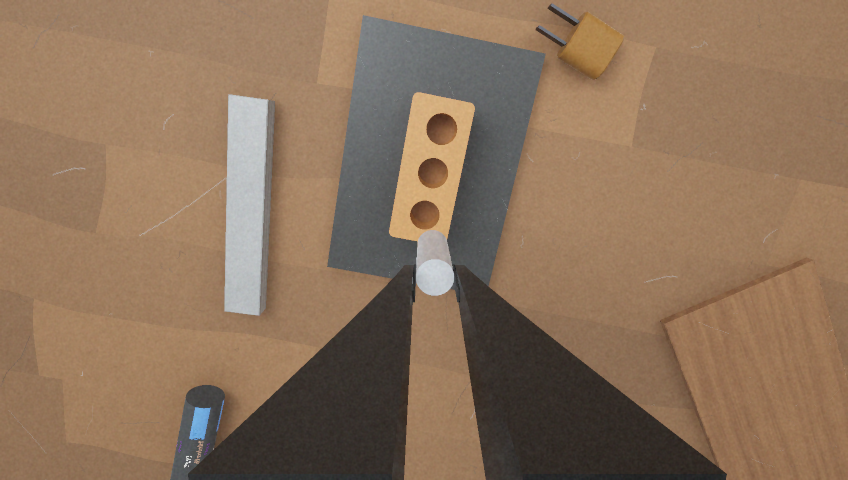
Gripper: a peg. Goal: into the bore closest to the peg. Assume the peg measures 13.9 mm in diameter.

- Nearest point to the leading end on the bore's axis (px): (425,234)
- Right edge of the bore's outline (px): (439,215)
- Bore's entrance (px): (424,215)
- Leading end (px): (432,244)
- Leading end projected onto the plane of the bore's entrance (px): (430,223)
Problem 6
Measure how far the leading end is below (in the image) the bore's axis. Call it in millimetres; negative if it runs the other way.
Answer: 5
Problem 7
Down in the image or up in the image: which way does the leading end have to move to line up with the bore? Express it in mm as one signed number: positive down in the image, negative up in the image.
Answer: -5
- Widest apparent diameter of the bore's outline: 29 px
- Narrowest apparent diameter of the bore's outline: 29 px
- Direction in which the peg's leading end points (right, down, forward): [0.00, -0.26, 0.97]
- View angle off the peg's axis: 15 degrees
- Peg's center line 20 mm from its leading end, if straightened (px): (433,257)
